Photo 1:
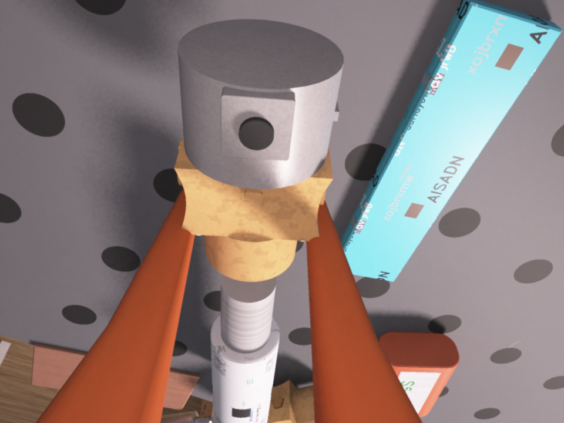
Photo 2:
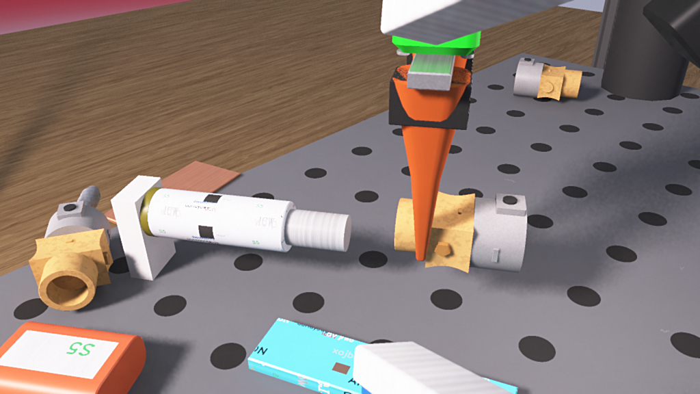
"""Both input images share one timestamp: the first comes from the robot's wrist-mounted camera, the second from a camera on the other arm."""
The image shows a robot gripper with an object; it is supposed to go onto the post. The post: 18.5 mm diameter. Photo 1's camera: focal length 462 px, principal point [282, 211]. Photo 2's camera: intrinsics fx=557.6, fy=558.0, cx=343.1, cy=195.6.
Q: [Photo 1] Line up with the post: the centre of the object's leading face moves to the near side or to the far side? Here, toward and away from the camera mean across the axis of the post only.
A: Far side

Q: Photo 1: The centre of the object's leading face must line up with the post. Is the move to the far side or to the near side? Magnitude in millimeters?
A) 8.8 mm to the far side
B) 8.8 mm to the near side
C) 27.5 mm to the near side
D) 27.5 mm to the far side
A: A

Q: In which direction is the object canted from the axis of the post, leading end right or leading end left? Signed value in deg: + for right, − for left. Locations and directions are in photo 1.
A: 0

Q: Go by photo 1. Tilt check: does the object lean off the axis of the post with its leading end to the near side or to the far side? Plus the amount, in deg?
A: 0°
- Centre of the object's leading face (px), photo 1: [250, 247]
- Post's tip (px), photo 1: [248, 280]
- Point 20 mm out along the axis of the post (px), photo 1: [251, 237]
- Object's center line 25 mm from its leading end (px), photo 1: [254, 177]
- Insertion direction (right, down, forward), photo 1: [-0.09, 0.74, 0.67]
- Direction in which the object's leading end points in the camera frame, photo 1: [-0.09, 0.74, 0.67]
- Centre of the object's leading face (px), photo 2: [398, 224]
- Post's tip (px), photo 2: [347, 233]
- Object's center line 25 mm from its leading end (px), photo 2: [450, 229]
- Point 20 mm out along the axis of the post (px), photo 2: [387, 237]
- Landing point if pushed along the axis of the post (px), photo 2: [347, 218]
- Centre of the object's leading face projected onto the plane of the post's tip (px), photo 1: [247, 301]
